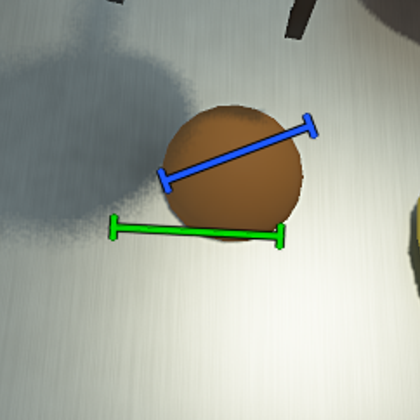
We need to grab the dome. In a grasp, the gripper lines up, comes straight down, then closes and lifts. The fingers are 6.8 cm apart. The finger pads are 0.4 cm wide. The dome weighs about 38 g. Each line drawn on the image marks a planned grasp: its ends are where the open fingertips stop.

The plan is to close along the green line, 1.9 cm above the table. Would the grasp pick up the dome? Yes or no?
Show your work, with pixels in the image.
Open fingertips: (113, 227) and (280, 236)
Way in: clear.
Between the pads: nothing. They close 0.8 cm to the side of it.
Answer: No
